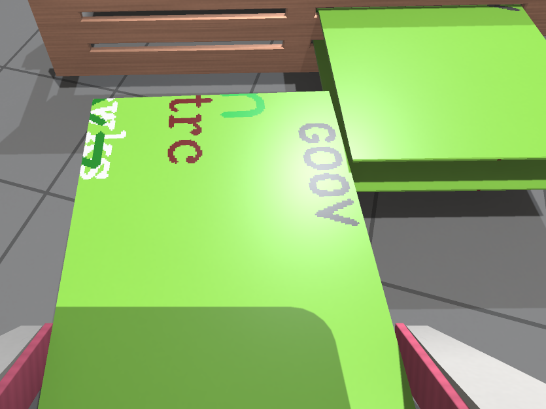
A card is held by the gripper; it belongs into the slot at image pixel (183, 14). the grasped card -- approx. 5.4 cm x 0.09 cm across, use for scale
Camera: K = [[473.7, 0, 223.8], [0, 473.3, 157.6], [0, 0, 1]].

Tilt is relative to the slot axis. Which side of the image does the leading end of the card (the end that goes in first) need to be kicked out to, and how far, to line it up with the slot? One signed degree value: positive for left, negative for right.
-3°

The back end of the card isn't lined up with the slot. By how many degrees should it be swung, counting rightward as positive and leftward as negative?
-3°

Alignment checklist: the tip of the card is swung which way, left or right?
left

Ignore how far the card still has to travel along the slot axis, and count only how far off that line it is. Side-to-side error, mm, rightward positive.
8.2 mm

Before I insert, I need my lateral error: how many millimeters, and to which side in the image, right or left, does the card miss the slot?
8.2 mm, right

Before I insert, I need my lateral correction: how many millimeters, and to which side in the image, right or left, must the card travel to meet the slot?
8.2 mm, left
